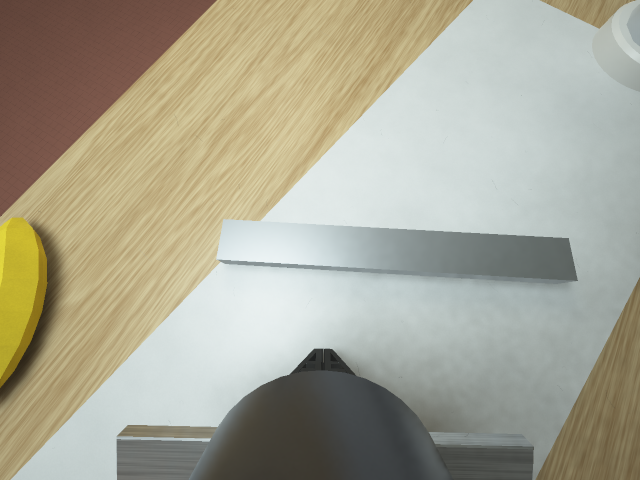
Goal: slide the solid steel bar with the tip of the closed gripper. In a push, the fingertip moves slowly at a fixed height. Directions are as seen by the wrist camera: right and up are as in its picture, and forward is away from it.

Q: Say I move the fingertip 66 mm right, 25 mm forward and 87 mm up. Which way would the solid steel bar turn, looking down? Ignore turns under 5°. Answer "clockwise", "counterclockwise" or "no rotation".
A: no rotation

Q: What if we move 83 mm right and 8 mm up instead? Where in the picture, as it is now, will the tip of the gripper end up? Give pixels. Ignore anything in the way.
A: (453, 339)

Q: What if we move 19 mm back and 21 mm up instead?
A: (323, 330)
